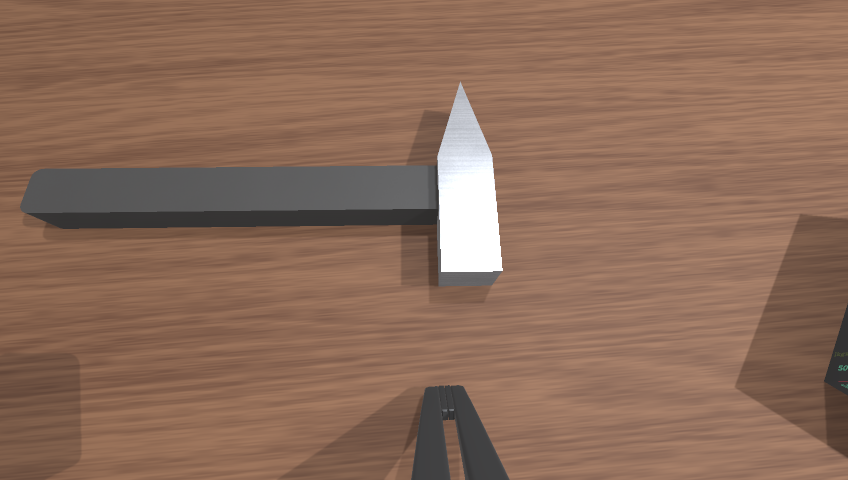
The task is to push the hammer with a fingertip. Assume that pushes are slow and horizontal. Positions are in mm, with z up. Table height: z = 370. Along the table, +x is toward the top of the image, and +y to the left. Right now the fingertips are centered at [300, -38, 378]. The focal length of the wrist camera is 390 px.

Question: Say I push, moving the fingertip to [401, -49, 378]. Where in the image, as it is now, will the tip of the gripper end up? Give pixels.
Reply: [462, 170]

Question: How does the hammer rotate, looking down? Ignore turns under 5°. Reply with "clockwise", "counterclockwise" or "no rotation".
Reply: counterclockwise

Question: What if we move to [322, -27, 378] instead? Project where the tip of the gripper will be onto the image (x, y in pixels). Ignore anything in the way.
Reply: [418, 333]

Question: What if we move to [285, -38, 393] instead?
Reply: [447, 434]

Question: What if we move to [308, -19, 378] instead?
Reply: [397, 370]
